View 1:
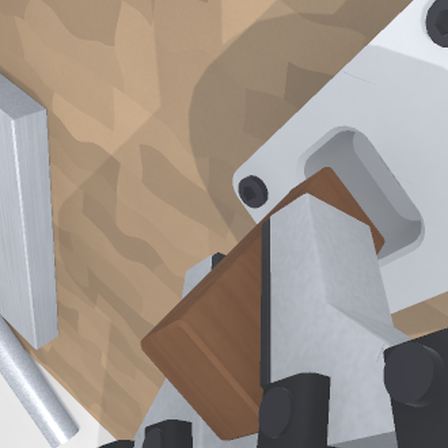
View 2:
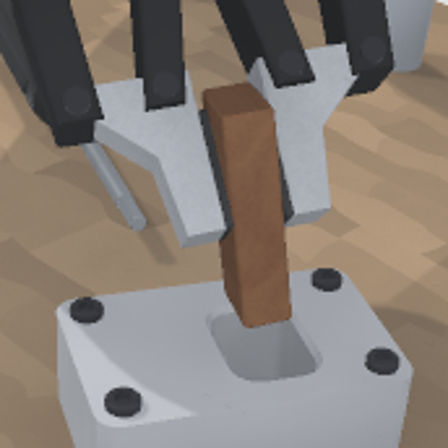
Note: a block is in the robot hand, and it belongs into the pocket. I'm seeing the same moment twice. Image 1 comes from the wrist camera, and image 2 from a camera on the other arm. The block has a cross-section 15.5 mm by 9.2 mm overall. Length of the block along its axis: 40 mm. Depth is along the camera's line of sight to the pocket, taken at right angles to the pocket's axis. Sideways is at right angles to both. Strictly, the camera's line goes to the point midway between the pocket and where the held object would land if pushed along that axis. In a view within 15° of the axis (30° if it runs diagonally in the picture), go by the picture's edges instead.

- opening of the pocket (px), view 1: (356, 200)
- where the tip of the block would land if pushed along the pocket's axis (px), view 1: (363, 196)
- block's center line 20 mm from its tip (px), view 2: (247, 208)

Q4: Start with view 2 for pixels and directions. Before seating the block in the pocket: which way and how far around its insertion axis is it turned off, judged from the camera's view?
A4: clockwise 3°

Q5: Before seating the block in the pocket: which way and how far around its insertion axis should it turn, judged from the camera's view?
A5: counterclockwise 3°

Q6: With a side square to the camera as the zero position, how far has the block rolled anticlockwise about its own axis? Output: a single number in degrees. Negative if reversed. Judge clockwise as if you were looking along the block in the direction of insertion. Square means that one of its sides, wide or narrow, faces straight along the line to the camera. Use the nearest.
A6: 13
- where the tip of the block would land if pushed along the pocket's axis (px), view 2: (254, 340)
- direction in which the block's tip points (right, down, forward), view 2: [0.07, 0.86, 0.51]
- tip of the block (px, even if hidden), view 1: (338, 215)

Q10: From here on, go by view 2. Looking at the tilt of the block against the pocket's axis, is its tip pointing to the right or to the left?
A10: right

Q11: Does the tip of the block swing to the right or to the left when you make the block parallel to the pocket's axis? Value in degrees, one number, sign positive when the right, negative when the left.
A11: -10

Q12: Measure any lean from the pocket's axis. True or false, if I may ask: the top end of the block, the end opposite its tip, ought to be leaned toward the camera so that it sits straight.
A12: True

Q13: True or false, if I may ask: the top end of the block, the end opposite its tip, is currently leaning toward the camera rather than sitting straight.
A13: False
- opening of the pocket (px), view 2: (263, 339)
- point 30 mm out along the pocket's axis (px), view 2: (277, 202)
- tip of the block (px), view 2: (257, 305)
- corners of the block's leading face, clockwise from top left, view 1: (293, 191), (329, 166), (384, 240), (345, 259)
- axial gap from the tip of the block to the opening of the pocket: 8.1 mm

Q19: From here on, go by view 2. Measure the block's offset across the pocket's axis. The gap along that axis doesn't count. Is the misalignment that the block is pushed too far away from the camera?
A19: No

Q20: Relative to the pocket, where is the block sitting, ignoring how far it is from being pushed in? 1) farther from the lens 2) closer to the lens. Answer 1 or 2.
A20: 2

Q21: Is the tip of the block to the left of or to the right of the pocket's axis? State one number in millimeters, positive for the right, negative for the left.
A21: -1.6

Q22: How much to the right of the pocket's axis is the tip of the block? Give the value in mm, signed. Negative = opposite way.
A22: -1.6
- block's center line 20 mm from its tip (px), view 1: (284, 283)
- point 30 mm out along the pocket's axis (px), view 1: (245, 285)
